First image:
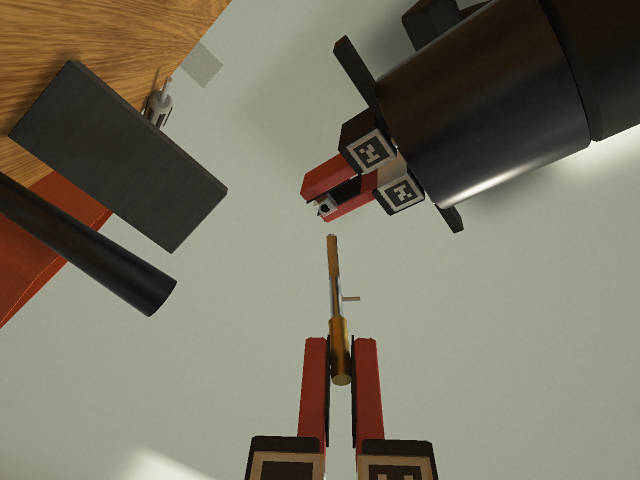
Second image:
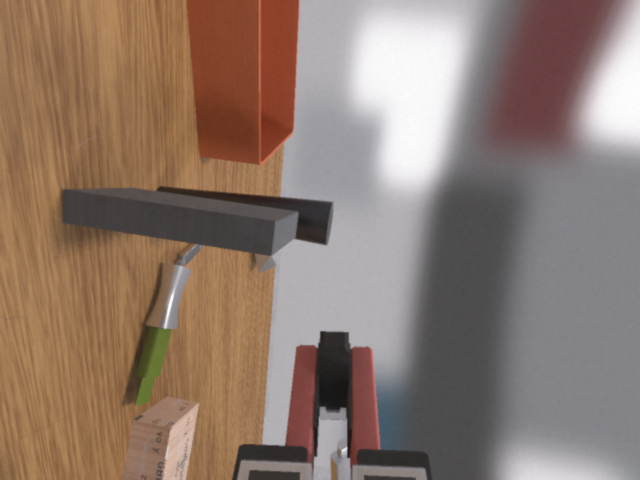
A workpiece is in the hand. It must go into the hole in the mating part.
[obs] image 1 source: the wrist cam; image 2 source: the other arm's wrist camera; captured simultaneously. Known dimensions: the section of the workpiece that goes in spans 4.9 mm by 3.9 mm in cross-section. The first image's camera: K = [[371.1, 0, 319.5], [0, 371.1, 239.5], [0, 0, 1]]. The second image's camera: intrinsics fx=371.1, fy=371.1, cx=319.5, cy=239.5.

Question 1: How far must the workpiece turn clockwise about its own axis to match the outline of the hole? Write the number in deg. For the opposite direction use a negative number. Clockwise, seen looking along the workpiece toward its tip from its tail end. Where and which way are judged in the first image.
-35.0

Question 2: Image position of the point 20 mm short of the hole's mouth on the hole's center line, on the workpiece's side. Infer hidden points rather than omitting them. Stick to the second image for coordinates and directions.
[332, 442]

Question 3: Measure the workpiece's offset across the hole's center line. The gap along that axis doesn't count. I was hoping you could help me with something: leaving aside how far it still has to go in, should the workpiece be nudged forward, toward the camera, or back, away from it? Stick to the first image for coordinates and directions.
forward

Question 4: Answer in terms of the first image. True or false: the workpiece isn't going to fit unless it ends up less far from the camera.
True

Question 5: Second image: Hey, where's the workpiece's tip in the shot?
[344, 445]

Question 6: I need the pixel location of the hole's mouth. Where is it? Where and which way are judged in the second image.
[333, 408]

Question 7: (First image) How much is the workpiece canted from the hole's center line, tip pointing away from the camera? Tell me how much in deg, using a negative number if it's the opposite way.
1.7

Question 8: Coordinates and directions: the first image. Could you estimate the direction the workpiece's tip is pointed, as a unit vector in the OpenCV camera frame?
[-0.02, -0.61, 0.79]

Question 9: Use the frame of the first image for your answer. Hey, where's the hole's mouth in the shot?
[325, 208]

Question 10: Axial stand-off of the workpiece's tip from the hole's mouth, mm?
20.1 mm

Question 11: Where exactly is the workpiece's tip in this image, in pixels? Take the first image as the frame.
[331, 237]

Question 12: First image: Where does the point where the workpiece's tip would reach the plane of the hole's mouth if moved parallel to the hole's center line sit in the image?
[331, 212]

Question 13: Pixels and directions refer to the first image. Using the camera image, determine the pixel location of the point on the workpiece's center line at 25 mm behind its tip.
[333, 273]

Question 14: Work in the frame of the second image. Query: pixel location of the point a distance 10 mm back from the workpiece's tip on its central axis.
[343, 461]

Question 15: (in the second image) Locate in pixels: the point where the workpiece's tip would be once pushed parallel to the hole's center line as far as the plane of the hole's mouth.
[345, 411]

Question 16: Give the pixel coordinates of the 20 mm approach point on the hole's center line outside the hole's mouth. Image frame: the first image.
[324, 232]

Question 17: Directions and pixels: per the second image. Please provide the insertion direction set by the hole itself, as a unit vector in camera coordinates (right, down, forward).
[-0.01, -0.85, -0.52]
